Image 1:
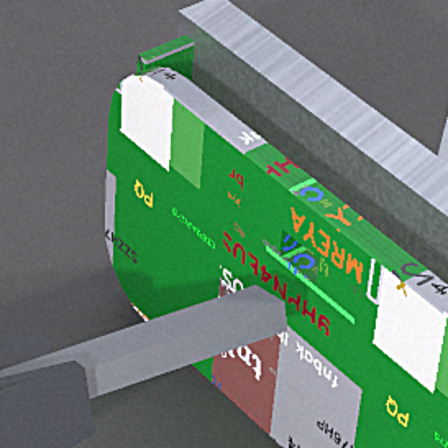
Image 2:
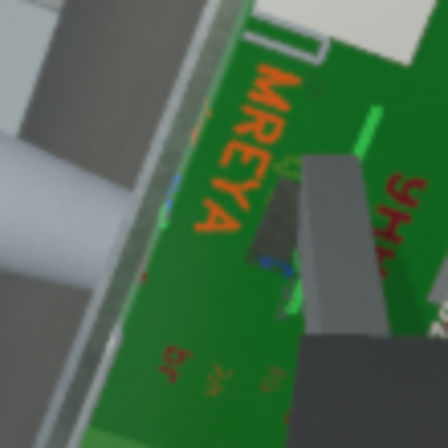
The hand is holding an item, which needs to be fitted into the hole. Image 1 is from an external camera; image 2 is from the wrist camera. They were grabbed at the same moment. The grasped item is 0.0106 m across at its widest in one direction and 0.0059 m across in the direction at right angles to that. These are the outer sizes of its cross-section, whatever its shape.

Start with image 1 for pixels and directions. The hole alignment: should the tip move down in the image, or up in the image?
Up
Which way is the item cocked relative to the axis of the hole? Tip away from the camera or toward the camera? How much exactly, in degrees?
Toward, 6 degrees
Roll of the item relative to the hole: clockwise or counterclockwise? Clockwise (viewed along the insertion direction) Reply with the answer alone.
Counterclockwise
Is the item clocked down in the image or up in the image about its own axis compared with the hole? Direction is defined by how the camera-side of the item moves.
Up
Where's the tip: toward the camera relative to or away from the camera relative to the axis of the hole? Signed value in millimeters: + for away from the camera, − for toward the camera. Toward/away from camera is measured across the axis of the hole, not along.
-5.7
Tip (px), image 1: (271, 307)
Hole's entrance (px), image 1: (299, 256)
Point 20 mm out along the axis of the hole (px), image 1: (217, 295)
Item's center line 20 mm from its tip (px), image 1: (177, 339)
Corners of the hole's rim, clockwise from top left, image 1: (282, 229), (319, 259), (316, 284), (279, 254)
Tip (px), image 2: (327, 200)
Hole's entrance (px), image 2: (287, 228)
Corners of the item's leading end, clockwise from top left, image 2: (302, 154), (359, 155), (353, 245), (297, 244)
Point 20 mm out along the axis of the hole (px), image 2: (304, 294)
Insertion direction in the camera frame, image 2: [-0.03, -0.31, 0.95]
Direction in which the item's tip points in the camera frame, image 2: [0.02, -0.44, 0.90]
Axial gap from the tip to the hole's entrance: 13.9 mm
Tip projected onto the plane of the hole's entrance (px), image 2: (314, 160)
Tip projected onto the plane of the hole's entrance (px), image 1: (328, 280)
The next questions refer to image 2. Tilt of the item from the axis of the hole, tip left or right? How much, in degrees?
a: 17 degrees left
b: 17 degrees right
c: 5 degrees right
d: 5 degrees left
c
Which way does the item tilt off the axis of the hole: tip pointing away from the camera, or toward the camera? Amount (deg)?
Toward, 7 degrees
